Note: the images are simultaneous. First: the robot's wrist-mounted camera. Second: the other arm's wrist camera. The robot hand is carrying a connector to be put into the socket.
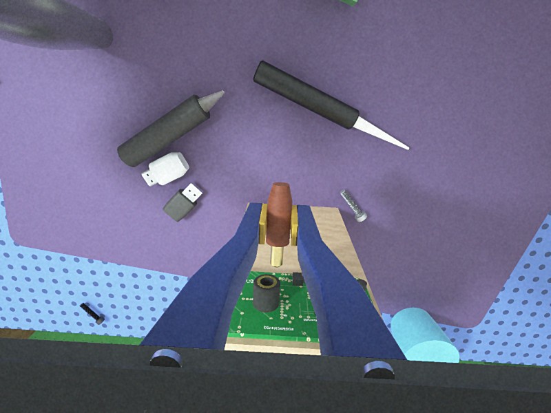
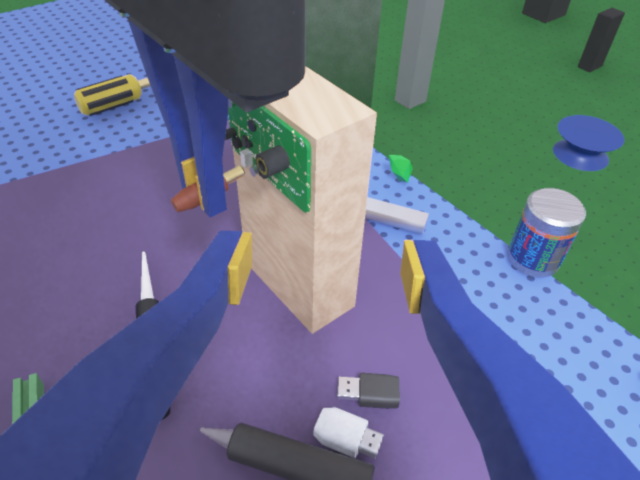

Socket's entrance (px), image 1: [266, 281]
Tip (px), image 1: [276, 265]
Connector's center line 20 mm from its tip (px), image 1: [278, 222]
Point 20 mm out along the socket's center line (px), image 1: [268, 242]
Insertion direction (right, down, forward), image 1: [-0.05, 0.92, 0.39]
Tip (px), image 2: [242, 170]
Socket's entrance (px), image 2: [261, 166]
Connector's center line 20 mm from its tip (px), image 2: [205, 189]
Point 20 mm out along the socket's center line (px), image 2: [225, 182]
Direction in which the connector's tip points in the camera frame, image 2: [0.78, -0.49, 0.38]
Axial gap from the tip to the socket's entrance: 8.5 mm
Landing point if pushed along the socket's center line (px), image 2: [257, 163]
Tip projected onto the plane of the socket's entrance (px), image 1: [275, 281]
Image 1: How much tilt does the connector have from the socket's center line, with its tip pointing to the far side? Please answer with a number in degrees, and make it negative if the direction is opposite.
-5.1
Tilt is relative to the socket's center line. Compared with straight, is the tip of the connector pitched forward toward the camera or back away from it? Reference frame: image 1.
The tip is pitched forward toward the camera.
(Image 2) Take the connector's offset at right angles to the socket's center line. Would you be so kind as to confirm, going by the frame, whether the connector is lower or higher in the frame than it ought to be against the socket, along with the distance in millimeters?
Higher, 2.0 mm
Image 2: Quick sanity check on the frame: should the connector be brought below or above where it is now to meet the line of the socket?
Below
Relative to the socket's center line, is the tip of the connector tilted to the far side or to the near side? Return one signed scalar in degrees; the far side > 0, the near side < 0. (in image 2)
-3.5
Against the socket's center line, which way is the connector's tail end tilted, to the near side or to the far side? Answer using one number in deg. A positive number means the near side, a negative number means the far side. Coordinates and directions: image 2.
-3.5
